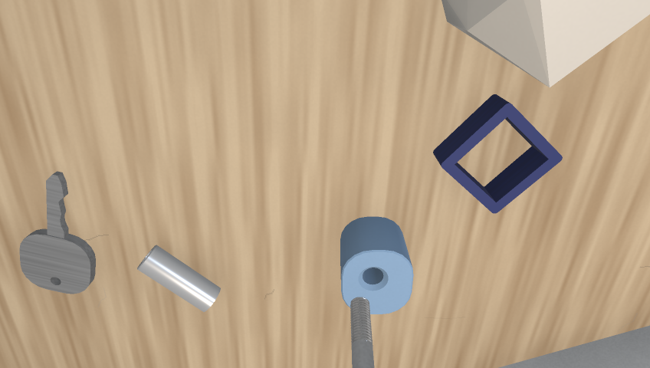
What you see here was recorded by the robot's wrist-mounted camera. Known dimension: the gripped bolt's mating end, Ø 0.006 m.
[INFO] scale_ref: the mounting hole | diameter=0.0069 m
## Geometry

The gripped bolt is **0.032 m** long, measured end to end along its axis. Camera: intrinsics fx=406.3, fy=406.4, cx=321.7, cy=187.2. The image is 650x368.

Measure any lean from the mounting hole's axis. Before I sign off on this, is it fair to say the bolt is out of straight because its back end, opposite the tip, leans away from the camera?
Yes
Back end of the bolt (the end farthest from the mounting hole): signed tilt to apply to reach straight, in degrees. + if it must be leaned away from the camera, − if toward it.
-5°
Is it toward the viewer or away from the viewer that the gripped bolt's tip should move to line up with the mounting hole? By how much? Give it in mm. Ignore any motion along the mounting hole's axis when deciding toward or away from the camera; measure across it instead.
2.5 mm toward
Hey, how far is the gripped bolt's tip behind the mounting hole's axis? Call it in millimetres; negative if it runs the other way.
2.5
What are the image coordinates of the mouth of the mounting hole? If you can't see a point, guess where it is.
(373, 278)
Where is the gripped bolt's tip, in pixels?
(359, 303)
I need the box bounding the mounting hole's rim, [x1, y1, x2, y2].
[362, 270, 383, 287]
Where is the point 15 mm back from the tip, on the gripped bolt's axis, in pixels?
(362, 344)
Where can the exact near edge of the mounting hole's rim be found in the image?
(372, 270)
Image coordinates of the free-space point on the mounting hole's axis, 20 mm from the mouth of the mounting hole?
(379, 324)
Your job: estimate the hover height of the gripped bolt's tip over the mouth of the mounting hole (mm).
7.9
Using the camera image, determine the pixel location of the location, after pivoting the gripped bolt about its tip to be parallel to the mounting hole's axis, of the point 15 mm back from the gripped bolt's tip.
(363, 340)
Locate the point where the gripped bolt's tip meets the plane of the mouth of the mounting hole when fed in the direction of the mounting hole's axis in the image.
(358, 286)
